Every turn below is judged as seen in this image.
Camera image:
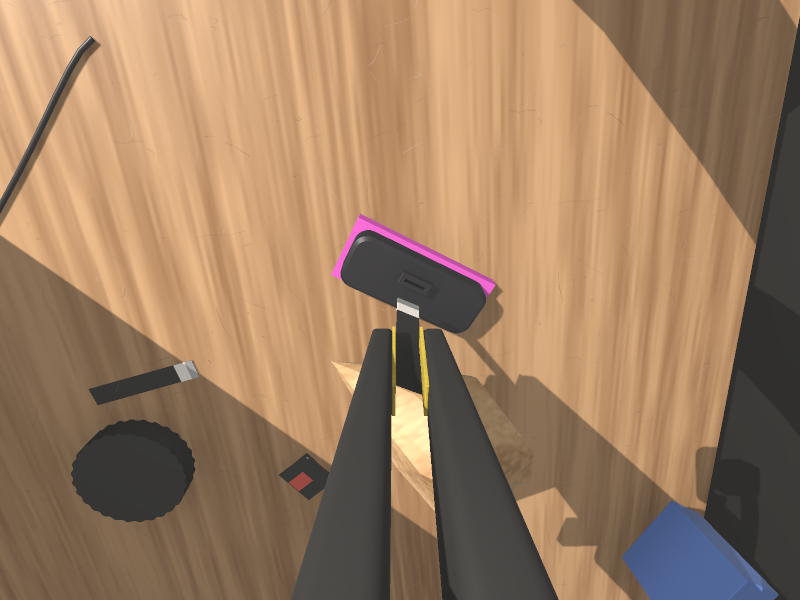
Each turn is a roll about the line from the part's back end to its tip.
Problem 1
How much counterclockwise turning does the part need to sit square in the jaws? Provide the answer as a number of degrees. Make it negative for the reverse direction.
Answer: +24
